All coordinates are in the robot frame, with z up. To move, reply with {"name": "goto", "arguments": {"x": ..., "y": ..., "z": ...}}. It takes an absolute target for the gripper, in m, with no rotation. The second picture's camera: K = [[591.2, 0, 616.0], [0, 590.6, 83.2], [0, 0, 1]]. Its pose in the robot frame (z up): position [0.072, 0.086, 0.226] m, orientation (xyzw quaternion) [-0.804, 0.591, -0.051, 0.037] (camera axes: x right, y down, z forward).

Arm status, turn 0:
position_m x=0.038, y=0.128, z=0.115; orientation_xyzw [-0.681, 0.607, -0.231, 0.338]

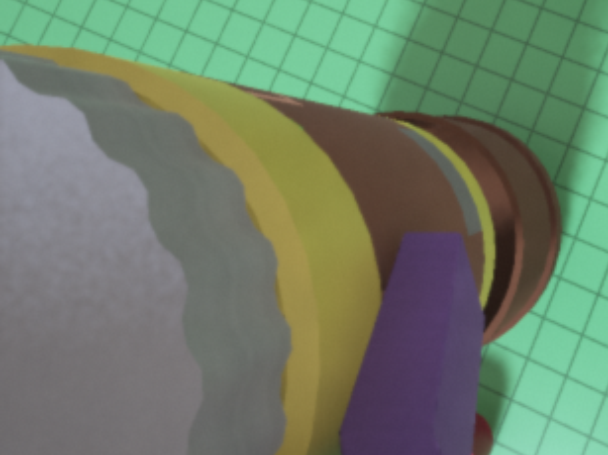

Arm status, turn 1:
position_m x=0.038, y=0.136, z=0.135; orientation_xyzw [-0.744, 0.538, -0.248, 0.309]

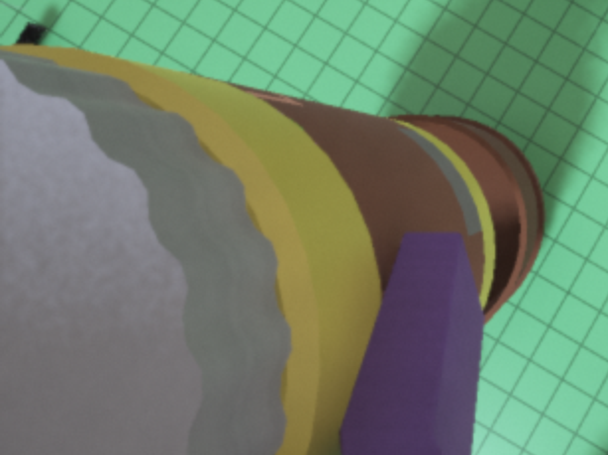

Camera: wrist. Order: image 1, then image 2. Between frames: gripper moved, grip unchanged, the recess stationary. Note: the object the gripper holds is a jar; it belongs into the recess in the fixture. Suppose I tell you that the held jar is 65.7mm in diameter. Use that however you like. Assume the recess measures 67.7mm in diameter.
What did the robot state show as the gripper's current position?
x=0.038, y=0.136, z=0.135
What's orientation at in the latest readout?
[-0.744, 0.538, -0.248, 0.309]
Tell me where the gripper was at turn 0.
x=0.038, y=0.128, z=0.115
